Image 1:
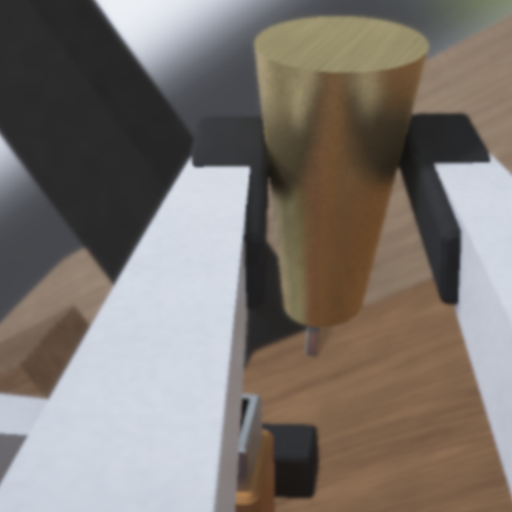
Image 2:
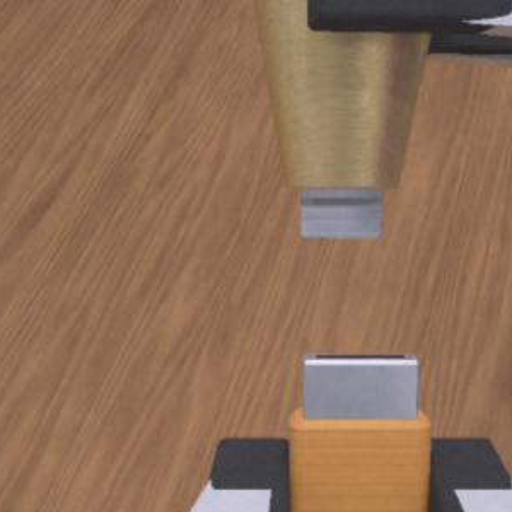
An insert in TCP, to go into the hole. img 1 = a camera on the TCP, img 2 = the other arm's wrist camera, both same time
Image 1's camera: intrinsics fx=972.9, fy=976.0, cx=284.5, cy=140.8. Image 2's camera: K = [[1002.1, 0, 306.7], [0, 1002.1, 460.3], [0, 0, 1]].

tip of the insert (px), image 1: [321, 338]
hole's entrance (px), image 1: [237, 419]
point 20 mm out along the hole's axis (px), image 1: [232, 283]
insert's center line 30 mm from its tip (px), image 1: [337, 116]
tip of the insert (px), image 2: [340, 237]
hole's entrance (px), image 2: [360, 356]
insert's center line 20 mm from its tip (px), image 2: [343, 52]
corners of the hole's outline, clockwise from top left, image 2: [315, 354], [404, 354], [405, 358], [315, 358]
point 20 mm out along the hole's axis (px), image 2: [363, 162]
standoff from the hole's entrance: 11.7 mm
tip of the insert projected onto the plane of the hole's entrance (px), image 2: [339, 339]
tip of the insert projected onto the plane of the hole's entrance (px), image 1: [321, 416]

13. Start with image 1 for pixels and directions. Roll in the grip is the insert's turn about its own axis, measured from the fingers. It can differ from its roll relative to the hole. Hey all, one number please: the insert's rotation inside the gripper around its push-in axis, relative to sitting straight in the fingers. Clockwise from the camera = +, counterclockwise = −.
18°

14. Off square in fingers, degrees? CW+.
+18°

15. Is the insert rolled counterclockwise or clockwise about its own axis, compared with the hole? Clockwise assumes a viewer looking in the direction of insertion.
clockwise

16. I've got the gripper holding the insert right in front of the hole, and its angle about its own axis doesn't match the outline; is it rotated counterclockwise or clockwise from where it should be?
It's rotated 11° clockwise from where it should be.

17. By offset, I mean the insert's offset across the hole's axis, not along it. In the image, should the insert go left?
Yes

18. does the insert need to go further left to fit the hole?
yes

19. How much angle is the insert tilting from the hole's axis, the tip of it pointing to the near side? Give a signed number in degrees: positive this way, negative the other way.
-1

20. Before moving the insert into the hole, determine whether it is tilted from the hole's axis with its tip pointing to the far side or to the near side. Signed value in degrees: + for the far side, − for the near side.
1

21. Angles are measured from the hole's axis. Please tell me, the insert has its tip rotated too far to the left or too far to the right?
Too far to the left.

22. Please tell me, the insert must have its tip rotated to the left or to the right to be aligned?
To the right.
